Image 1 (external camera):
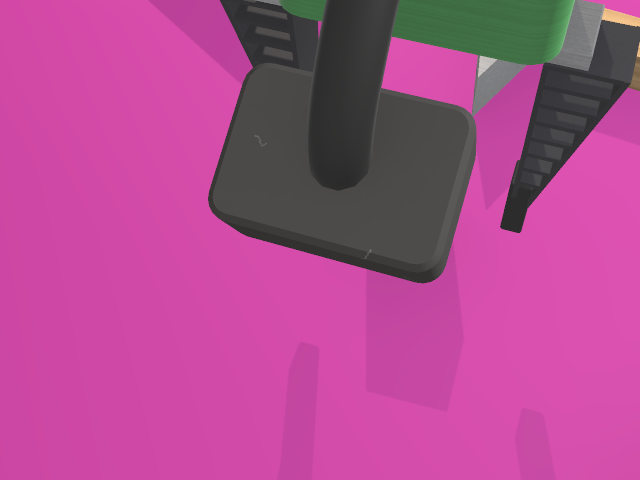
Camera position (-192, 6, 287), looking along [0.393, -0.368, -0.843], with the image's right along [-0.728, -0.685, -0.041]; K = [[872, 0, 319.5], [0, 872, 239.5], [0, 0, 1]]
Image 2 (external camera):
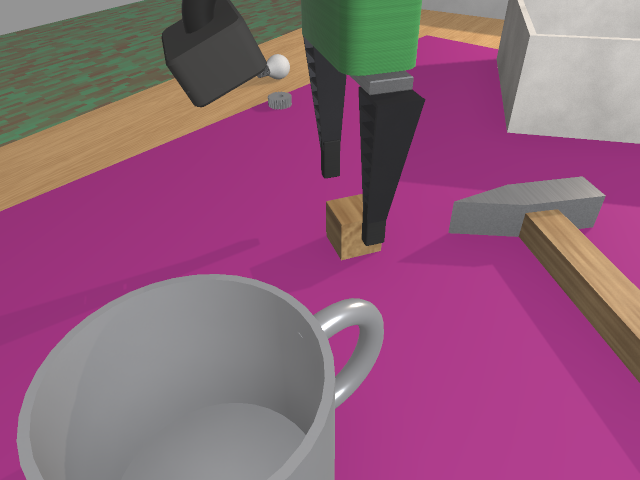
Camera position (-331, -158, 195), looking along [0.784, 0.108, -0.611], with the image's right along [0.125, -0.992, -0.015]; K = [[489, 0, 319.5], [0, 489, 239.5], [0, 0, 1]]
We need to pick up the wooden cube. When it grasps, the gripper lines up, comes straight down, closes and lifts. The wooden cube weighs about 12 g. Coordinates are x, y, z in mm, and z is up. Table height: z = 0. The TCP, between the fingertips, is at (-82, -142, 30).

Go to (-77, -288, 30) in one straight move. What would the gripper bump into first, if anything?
Nothing
